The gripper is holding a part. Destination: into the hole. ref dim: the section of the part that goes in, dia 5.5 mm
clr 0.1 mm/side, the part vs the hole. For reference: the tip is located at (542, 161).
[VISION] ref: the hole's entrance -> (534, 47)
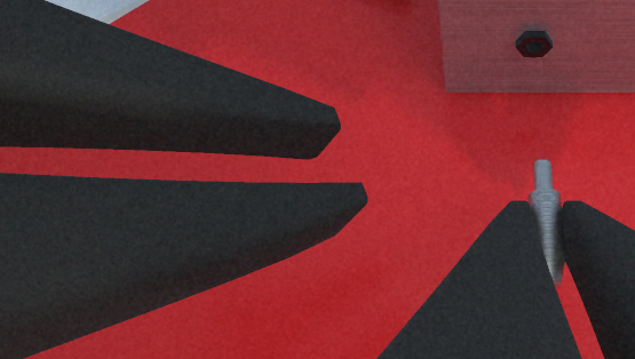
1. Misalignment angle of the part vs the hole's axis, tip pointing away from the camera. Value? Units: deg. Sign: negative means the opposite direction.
0
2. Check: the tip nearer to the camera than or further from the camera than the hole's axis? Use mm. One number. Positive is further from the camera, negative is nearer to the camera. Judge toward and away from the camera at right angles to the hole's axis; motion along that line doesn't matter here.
0
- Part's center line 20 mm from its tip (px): (546, 224)
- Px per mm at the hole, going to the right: 3.0
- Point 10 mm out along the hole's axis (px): (535, 71)
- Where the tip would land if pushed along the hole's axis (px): (534, 47)
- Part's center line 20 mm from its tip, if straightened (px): (546, 224)
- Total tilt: 0 deg
